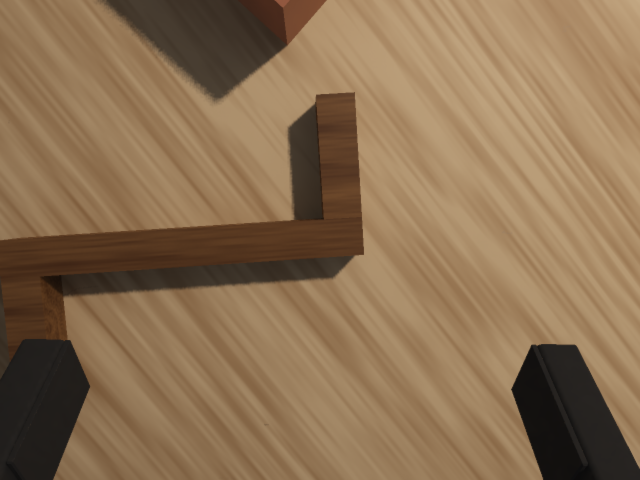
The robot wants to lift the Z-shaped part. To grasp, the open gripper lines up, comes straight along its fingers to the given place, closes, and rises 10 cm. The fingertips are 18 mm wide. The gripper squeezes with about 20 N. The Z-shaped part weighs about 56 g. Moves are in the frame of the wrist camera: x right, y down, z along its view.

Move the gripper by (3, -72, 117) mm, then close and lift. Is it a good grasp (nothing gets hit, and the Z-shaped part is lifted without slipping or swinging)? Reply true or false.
true
